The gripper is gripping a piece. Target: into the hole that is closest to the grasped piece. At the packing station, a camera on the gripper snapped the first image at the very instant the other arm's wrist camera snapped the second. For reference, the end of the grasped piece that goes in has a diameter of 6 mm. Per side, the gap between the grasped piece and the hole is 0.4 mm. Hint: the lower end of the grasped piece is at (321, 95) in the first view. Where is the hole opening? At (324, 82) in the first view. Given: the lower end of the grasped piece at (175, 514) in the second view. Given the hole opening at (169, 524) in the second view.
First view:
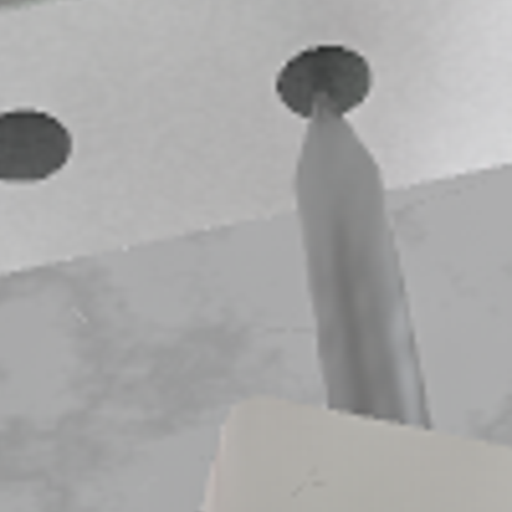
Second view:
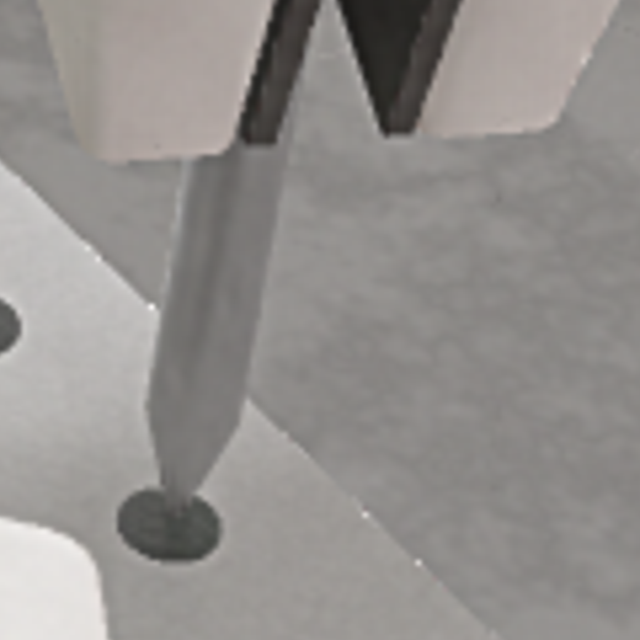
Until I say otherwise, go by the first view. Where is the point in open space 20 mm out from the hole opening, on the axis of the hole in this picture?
(361, 286)

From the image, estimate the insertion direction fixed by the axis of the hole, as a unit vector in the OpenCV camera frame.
[-0.21, -0.60, 0.78]

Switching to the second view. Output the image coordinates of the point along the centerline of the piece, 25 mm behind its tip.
(228, 211)

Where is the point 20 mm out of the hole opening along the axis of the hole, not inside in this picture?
(210, 286)

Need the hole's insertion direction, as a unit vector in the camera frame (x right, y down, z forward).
[-0.06, 0.79, 0.61]

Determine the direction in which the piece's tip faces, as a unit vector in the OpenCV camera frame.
[-0.06, 0.79, 0.61]

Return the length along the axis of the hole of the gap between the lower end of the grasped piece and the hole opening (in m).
0.0012 m

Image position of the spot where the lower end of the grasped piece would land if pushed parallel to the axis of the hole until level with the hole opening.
(172, 528)

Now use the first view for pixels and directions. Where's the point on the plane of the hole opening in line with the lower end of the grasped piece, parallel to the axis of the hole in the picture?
(319, 83)

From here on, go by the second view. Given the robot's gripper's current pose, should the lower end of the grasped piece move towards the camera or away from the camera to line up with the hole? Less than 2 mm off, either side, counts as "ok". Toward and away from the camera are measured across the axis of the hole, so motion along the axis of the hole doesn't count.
ok

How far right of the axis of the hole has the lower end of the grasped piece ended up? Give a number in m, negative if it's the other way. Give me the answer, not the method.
0.0002
